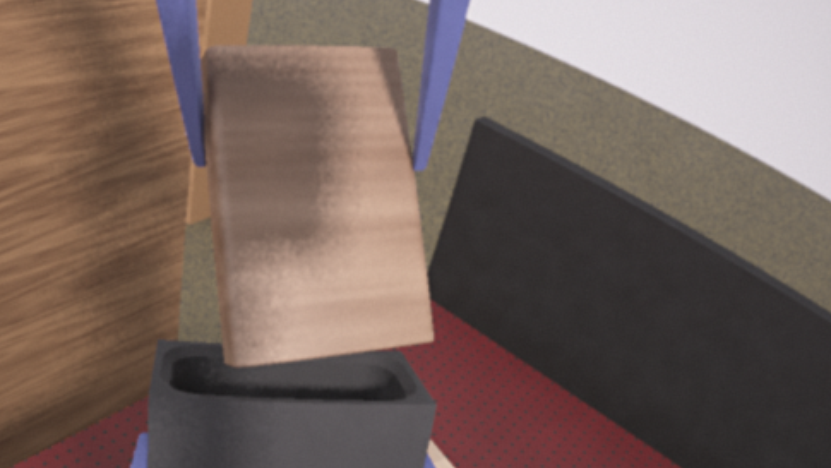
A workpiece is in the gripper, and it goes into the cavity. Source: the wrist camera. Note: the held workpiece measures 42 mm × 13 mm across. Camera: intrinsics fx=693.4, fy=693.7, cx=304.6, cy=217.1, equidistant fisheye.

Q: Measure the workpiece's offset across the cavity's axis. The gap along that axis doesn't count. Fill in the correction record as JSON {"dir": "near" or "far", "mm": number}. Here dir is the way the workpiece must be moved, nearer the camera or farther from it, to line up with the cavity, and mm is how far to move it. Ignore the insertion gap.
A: {"dir": "far", "mm": 4.9}

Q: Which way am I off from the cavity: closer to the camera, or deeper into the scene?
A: Closer to the camera.

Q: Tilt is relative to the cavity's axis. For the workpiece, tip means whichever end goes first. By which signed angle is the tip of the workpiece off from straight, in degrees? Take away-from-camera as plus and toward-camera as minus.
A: -18°

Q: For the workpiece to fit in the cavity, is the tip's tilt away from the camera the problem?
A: No

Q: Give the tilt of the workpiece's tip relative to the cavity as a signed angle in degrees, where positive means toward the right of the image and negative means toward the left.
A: +12°

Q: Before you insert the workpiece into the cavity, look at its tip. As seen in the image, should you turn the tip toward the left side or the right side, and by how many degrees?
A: The left side, 12 degrees

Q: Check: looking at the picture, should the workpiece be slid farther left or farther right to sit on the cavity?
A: Farther left

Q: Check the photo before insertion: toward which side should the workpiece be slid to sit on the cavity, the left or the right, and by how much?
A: The left, 8.2 mm

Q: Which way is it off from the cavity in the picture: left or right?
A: Right
